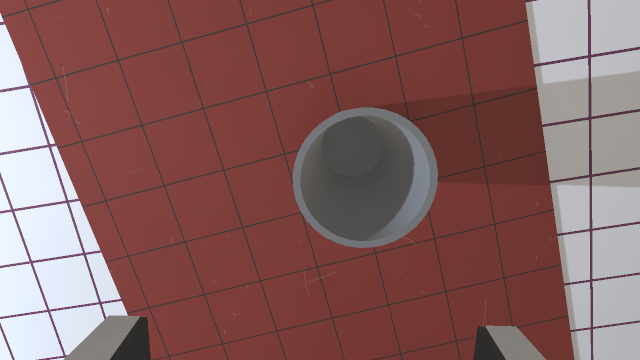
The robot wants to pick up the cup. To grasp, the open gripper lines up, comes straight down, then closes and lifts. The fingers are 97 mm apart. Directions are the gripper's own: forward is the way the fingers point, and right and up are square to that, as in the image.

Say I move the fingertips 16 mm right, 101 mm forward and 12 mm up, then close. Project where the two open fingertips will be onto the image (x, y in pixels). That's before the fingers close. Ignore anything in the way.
[253, 203] and [441, 208]

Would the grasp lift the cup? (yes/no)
yes

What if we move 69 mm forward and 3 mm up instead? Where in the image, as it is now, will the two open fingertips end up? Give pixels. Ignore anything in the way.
[206, 243] and [423, 249]
